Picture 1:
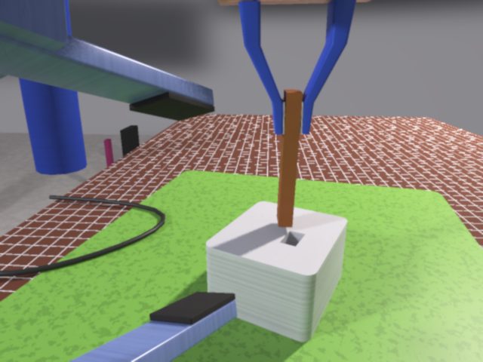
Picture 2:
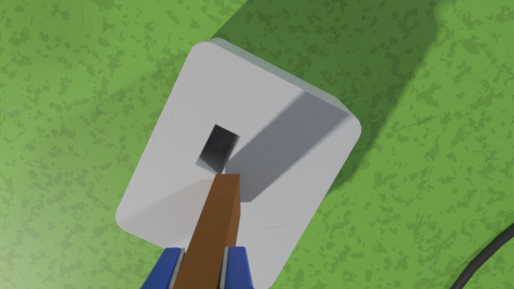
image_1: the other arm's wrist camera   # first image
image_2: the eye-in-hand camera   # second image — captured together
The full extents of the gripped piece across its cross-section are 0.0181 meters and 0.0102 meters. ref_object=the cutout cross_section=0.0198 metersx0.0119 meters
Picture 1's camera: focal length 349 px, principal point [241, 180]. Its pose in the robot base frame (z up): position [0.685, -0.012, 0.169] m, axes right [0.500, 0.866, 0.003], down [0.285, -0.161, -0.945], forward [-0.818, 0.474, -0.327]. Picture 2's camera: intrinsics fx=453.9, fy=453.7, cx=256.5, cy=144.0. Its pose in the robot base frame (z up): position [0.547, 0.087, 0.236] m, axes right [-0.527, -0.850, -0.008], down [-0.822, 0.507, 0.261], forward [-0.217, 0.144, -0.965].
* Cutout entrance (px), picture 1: [292, 238]
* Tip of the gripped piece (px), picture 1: [284, 221]
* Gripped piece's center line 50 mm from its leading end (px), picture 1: [288, 158]
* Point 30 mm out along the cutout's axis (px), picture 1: [294, 198]
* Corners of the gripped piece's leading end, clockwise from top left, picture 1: [276, 215], [289, 216], [292, 227], [278, 227]
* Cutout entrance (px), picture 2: [217, 150]
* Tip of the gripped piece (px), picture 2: [228, 194]
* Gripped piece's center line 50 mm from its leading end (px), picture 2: [215, 246]
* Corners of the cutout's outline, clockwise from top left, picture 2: [215, 124], [240, 136], [220, 176], [195, 164]
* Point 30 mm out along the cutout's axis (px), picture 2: [210, 173]
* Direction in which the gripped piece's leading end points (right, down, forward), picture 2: [0.02, -0.23, 0.97]
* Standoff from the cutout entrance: 4.1 mm
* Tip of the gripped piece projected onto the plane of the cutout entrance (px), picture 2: [229, 190]
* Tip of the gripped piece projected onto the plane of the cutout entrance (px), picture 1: [284, 226]

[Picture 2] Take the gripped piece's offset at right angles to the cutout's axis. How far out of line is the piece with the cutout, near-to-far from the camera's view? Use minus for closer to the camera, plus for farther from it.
+16.6 mm

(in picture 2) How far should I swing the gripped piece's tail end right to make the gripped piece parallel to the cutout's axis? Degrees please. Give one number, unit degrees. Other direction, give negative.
1

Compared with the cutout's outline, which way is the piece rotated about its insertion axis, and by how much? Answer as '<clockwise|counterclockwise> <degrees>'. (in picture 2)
counterclockwise 28

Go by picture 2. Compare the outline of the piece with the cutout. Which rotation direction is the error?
Counterclockwise

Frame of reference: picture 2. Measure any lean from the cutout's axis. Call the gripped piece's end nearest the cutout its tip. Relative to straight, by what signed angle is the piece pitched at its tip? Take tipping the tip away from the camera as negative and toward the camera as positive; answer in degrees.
-2°

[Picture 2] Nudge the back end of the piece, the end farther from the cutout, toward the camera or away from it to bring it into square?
Away from it
